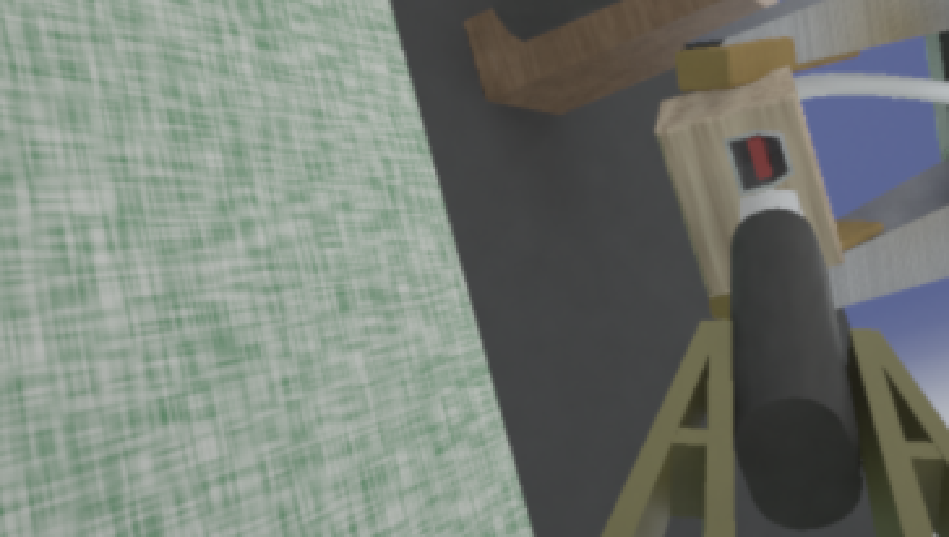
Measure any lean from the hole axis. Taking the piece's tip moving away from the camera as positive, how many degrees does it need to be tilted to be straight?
2°
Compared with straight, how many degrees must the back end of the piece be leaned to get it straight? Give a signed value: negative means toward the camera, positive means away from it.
-2°
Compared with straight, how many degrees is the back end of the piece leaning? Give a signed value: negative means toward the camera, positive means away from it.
+2°
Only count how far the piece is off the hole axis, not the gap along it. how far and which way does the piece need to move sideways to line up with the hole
1.4 mm left
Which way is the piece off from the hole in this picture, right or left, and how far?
Right, 1.4 mm
